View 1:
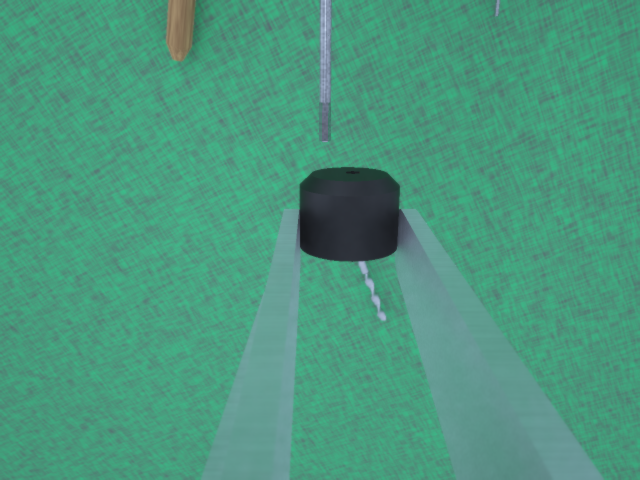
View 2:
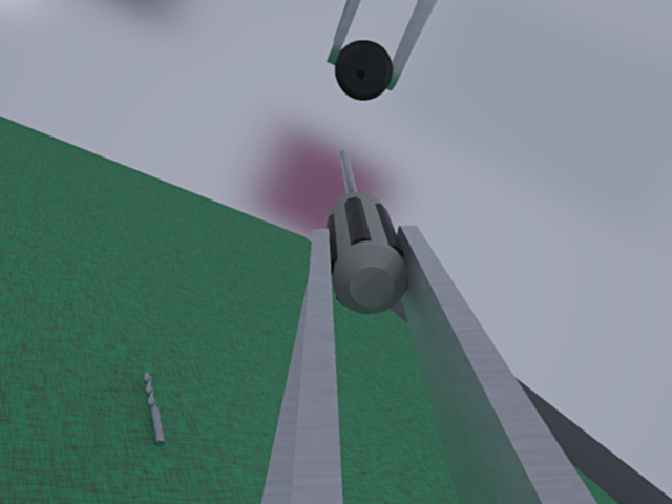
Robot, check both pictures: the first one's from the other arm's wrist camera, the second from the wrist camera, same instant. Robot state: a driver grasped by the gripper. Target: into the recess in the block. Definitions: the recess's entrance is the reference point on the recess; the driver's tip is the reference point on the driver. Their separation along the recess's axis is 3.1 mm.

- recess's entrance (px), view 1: (352, 172)
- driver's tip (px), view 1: (325, 141)
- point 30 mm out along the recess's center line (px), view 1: (356, 21)
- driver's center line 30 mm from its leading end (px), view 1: (325, 18)
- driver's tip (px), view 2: (343, 153)
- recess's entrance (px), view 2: (360, 74)
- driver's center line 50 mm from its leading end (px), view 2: (350, 186)
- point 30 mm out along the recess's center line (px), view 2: (367, 80)
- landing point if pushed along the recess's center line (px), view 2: (343, 151)
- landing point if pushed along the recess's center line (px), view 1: (324, 153)
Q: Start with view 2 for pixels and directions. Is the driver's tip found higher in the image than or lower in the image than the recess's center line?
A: lower
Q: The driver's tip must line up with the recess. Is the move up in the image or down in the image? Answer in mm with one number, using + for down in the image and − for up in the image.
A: -28.5
